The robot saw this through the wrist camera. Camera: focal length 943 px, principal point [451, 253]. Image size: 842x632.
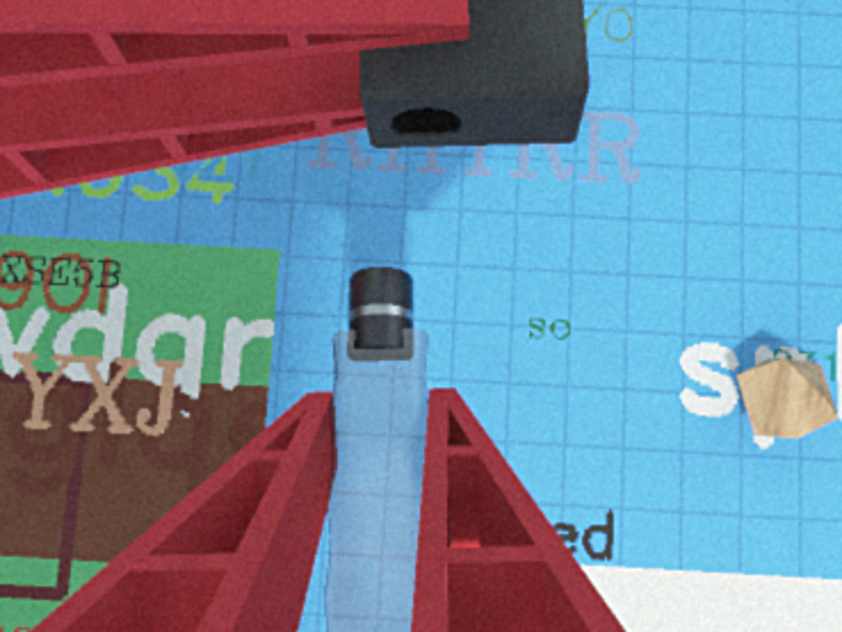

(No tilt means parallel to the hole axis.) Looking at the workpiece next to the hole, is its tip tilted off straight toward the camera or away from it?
Its tip is tilted off away from the camera.
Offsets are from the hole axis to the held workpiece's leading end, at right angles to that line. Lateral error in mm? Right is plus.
-7.4 mm
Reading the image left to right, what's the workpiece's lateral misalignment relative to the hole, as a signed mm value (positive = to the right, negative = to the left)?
-7.4 mm
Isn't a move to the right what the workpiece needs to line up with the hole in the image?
Yes
